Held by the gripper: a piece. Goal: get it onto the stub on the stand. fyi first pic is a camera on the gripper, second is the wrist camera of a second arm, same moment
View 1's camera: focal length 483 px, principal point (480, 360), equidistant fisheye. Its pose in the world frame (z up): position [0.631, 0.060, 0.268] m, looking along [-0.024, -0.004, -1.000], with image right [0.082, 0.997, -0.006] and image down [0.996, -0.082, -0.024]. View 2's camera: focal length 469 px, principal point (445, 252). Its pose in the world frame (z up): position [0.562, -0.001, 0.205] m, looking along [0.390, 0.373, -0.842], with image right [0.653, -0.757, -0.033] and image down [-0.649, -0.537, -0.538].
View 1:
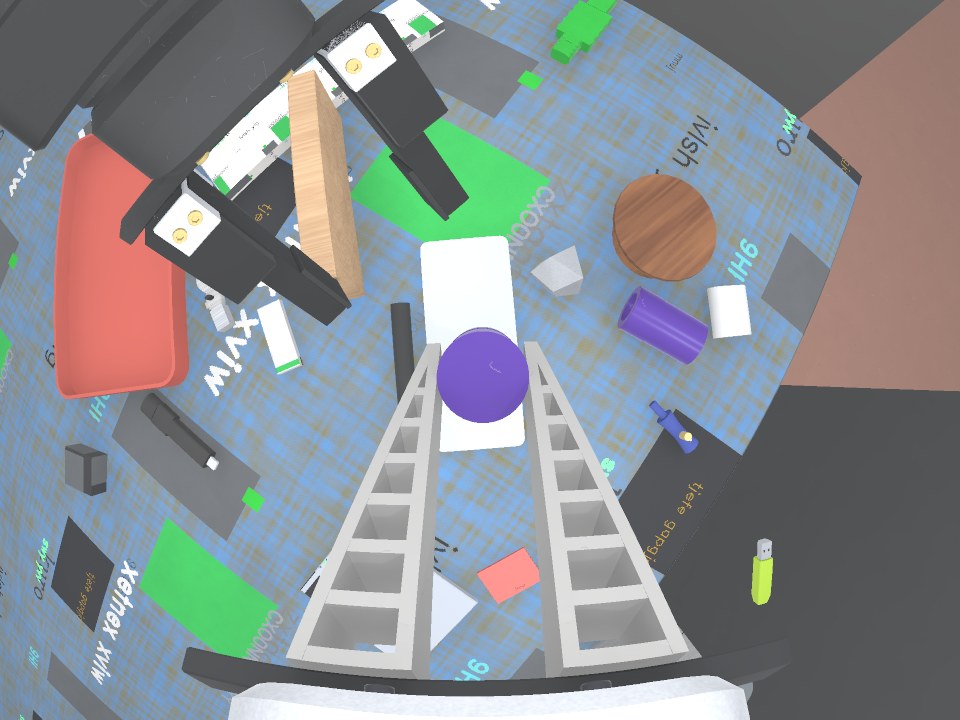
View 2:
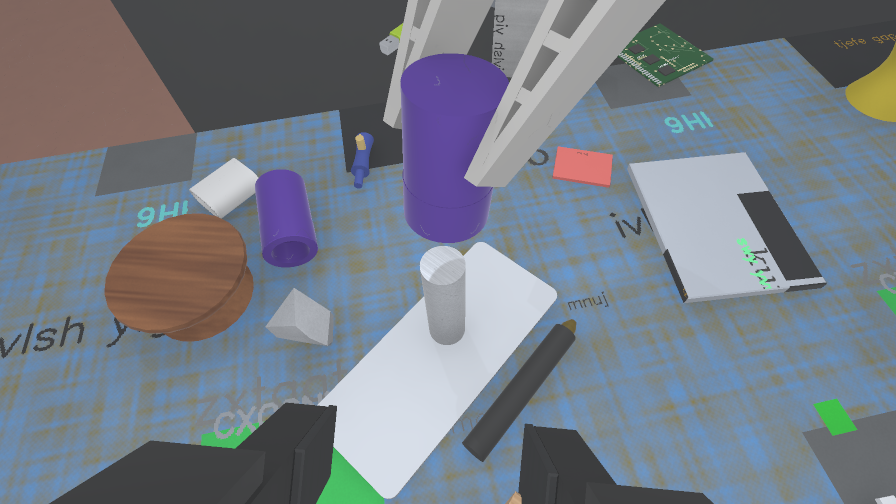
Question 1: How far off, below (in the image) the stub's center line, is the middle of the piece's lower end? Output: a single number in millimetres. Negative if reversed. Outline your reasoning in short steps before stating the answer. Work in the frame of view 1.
Lower end at (482, 362), stub at (483, 357)
Gap along the axis ≈ 29.7 mm
Pushed straight on, it lands at (482, 363)
Its miss has a component of 6.6 px toward the bottom of the picture
Scale that way ≈ 2.32 px/mm
Offset = 6.6 / 2.32 = 2.8 mm
=> +2.8

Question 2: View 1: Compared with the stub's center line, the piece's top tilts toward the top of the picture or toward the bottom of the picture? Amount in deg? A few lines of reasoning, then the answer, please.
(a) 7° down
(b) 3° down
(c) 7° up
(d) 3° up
Lower end at (482, 362)
30 mm back along its center line: (482, 371)
If it were straight, that would be at (482, 360)
The difference has a component of 11.1 px toward the bottom of the picture
At about 3.25 px/mm, that's 11.1 / 3.25 = 3.4 mm
Its top leans asin(3.4 / 30) = 7° that way, so its lower end points toward the top of the picture
=> a
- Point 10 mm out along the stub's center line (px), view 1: (483, 356)
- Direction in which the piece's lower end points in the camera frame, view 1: [0.00, -0.09, 1.00]
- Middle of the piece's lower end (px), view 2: (446, 210)
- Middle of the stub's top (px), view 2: (442, 264)
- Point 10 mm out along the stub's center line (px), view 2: (441, 250)
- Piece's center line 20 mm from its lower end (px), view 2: (449, 161)
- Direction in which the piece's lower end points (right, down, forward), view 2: [-0.05, 0.61, 0.79]
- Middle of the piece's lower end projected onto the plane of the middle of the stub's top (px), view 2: (448, 260)

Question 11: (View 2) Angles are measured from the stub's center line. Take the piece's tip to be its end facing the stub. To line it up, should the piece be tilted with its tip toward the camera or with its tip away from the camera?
Tilt it 5° with its tip away from the camera.

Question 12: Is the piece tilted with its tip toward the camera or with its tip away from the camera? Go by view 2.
It's tilted 5° with its tip toward the camera.
